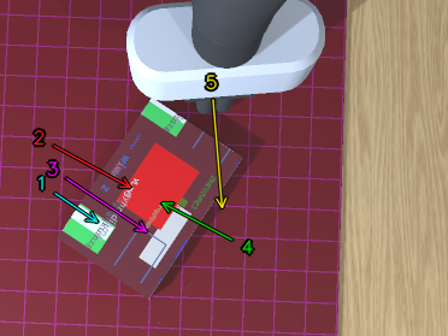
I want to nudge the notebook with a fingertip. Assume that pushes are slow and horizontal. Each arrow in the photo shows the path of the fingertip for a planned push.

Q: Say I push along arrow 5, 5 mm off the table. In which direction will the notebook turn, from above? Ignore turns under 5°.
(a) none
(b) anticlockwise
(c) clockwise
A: c
